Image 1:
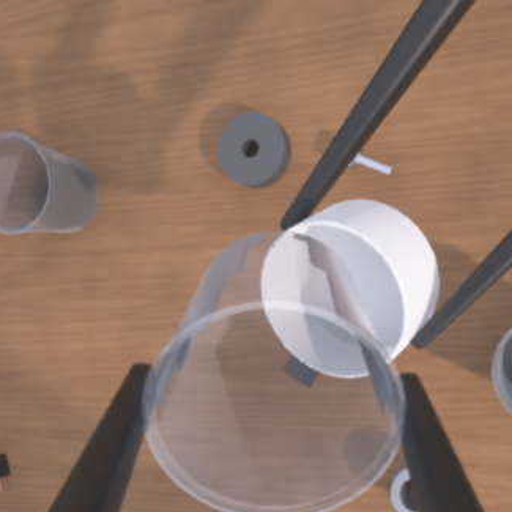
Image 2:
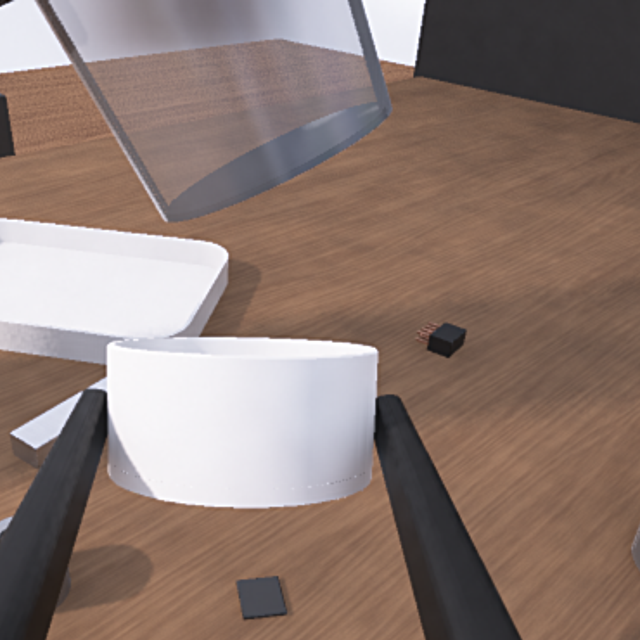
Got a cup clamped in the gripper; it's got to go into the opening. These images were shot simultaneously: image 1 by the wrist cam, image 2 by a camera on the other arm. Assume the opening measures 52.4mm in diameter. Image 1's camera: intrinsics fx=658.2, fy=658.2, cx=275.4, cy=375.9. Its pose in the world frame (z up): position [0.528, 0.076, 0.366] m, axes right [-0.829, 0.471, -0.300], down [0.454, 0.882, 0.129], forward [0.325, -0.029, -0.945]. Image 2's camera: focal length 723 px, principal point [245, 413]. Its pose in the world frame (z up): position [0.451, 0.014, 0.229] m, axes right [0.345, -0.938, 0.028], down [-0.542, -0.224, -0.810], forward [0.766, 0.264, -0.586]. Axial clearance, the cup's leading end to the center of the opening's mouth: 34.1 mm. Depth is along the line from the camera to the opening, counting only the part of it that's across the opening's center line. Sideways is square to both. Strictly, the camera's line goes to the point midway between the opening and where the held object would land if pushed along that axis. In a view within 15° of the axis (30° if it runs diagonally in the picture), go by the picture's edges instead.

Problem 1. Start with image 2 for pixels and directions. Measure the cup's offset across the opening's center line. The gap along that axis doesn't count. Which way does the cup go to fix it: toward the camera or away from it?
Away from the camera, 11.8 mm.

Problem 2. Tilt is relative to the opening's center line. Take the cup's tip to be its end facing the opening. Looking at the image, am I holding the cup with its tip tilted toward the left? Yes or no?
No

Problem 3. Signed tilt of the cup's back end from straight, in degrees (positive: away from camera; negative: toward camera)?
-19°

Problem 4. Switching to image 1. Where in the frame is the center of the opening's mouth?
[329, 303]

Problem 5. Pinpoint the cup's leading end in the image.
[277, 308]

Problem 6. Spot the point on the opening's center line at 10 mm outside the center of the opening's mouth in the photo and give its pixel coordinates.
[314, 315]

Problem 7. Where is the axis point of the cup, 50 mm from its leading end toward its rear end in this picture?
[274, 407]

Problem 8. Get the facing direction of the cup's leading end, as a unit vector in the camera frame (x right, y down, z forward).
[0.02, -0.51, 0.86]

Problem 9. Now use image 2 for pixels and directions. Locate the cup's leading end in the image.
[273, 162]

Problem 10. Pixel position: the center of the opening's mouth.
[242, 345]

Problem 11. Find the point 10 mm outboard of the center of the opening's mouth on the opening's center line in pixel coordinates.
[243, 296]

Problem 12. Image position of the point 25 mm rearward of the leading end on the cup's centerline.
[212, 21]

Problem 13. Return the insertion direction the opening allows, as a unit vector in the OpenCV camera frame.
[-0.02, 0.99, 0.16]

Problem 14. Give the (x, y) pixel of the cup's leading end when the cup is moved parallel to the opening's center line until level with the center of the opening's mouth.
[268, 349]

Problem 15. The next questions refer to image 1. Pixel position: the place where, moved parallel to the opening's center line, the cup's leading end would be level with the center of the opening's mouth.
[335, 268]
